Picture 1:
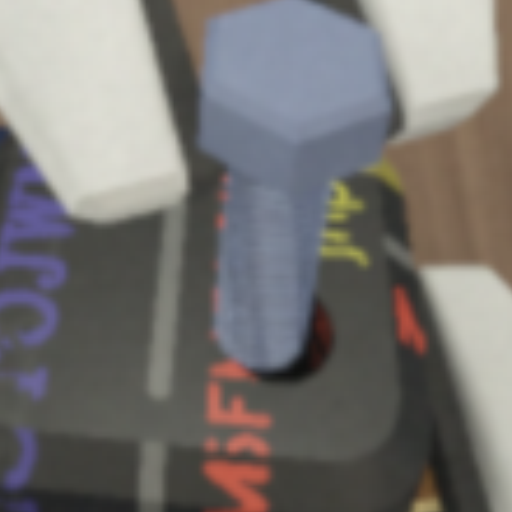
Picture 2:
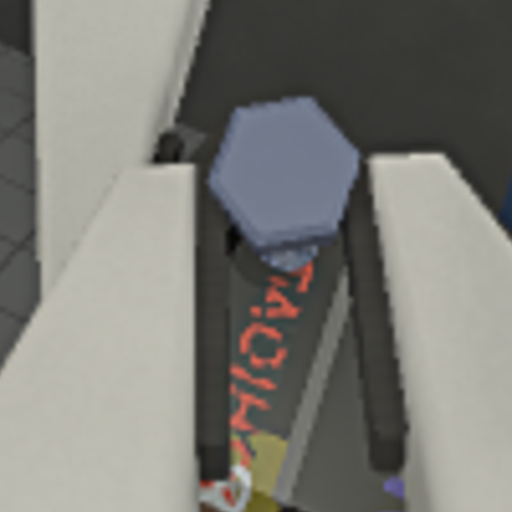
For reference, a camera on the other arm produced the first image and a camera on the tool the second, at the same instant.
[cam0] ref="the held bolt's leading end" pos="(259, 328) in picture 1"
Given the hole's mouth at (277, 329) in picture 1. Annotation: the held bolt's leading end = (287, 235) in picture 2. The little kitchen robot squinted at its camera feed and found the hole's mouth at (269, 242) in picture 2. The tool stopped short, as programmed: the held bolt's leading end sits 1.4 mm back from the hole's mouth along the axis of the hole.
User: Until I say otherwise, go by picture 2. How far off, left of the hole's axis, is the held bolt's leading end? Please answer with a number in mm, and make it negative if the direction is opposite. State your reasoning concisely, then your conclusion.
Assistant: Tip at (287, 235), hole at (269, 242)
Gap along the axis ≈ 1.4 mm
Pushed straight in, it lands at (286, 238)
Its miss has a component of 17.0 px right
Scale that way ≈ 11.31 px/mm
Offset = 17.0 / 11.31 = 1.5 mm
So: -1.5
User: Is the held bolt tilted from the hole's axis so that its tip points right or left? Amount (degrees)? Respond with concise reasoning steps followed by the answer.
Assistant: Tip at (287, 235)
20 mm back along its center line: (284, 181)
If it were straight, that would be at (294, 181)
The difference has a component of 9.4 px left
At about 13.74 px/mm, that's 9.4 / 13.74 = 0.7 mm
Its back end leans asin(0.7 / 20) = 2° that way, so its tip points right
So: 2° right
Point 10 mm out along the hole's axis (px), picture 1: (286, 236)
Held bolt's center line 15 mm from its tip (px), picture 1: (279, 176)
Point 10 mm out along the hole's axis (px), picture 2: (271, 219)
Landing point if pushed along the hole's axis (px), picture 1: (258, 340)
